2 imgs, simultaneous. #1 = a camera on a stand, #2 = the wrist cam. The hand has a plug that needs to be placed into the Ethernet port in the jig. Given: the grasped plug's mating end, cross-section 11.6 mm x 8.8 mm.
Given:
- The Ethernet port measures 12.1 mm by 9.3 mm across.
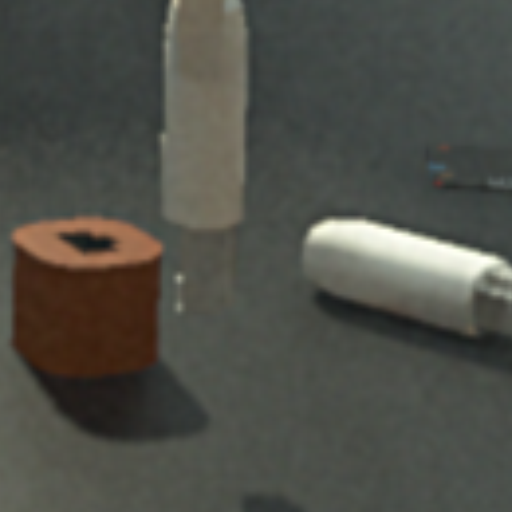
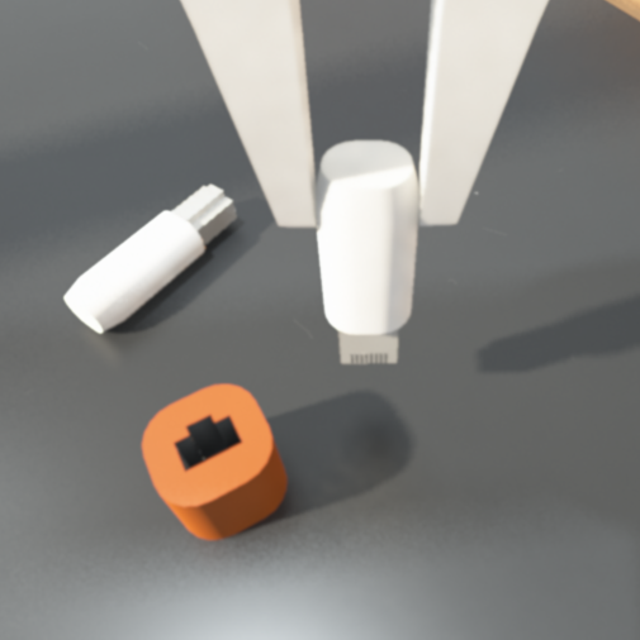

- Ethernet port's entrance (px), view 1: [85, 242]
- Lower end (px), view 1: [200, 301]
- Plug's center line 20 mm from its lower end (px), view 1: [203, 185]
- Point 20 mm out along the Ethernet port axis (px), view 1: [89, 131]
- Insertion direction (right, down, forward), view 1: [-0.01, 0.99, 0.14]
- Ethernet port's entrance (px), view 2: [208, 442]
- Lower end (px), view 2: [368, 350]
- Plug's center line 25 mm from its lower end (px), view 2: [368, 275]
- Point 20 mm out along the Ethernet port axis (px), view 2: [179, 391]
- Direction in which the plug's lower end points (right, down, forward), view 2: [0.01, 0.61, 0.79]
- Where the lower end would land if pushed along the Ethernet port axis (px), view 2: [369, 355]
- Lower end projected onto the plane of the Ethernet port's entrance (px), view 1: [199, 311]

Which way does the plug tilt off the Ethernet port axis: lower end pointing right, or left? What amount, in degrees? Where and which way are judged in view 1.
1° right

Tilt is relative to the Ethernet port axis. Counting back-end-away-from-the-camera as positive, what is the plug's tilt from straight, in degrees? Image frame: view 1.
-2 degrees

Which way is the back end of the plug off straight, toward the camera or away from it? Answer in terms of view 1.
Toward the camera, by 2°.

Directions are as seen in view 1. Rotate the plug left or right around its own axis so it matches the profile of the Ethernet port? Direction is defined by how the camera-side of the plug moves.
Right

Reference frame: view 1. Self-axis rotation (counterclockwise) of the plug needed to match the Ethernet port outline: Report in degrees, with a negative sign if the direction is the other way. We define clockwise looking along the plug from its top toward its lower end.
29

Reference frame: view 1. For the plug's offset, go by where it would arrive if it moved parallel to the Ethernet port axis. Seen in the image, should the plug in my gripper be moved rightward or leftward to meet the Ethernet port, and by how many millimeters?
Leftward, 19.5 mm

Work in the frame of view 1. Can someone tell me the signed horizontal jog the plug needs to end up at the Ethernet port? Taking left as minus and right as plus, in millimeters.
-19.5 mm

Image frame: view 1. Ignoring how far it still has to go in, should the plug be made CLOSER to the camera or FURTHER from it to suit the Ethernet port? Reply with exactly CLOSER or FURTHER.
FURTHER

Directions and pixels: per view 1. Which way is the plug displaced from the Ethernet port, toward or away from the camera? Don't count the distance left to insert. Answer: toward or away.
toward

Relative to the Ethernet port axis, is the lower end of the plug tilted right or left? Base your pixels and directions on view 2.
Left

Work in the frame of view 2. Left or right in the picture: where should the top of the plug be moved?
Left

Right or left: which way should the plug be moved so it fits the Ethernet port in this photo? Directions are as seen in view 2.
left
